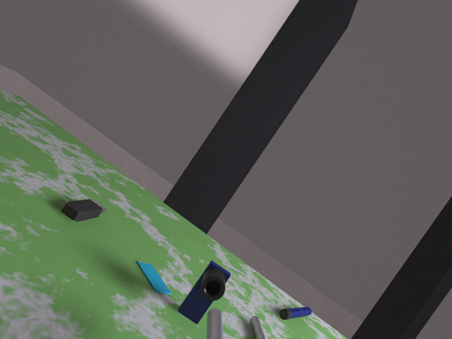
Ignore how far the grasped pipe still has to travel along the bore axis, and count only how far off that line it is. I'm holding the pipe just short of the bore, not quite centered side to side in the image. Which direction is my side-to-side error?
Rightward.

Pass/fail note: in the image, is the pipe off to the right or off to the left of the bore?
Off to the right

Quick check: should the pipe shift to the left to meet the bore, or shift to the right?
It should shift to the left.

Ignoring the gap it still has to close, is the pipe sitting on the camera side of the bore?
Yes

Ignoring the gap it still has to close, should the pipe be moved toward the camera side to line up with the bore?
No
